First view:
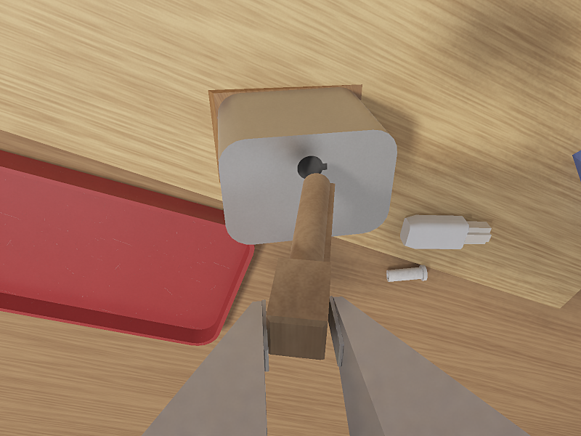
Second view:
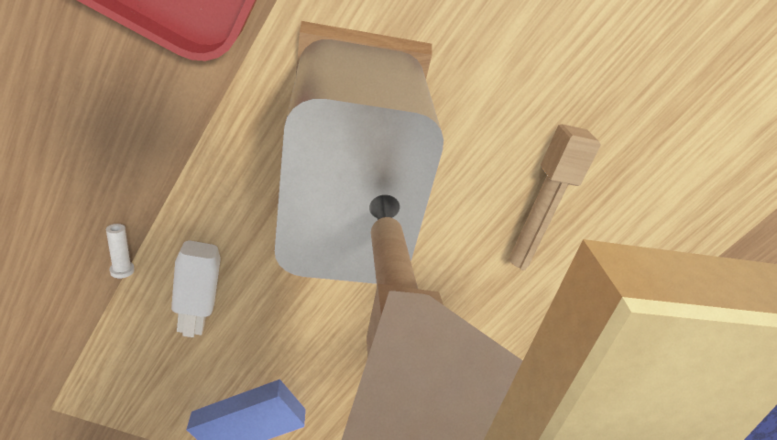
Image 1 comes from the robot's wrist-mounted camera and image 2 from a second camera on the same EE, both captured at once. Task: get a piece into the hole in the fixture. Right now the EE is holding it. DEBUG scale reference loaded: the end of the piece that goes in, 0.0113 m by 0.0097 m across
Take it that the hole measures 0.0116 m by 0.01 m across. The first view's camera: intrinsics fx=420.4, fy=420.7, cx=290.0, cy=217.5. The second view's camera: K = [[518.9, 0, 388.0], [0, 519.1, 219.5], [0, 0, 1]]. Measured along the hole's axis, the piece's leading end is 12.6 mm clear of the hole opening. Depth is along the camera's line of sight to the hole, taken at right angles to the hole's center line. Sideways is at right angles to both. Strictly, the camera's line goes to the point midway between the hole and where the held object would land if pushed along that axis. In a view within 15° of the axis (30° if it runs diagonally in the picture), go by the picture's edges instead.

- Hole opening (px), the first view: (310, 167)
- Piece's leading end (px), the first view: (316, 184)
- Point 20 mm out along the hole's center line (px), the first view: (321, 194)
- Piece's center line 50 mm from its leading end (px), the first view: (303, 285)
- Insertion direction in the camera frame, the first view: [-0.15, -0.56, 0.82]
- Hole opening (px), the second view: (384, 207)
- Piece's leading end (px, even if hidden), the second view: (386, 231)
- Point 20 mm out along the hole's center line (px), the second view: (388, 247)
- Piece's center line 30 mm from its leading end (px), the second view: (395, 277)
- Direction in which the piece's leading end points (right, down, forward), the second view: [-0.08, -0.36, 0.93]
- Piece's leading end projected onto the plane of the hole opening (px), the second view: (384, 207)
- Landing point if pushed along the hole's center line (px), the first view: (310, 168)
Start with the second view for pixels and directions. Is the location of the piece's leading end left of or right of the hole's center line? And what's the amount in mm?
0 mm
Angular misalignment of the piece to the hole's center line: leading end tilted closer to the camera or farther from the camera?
Farther
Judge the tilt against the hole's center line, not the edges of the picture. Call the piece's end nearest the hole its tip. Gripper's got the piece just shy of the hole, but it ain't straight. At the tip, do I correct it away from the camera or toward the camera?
Toward
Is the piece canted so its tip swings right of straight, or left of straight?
Left
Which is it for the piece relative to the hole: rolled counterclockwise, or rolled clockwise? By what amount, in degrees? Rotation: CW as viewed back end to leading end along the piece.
Clockwise, 1°
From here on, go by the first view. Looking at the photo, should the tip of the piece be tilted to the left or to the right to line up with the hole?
To the left.
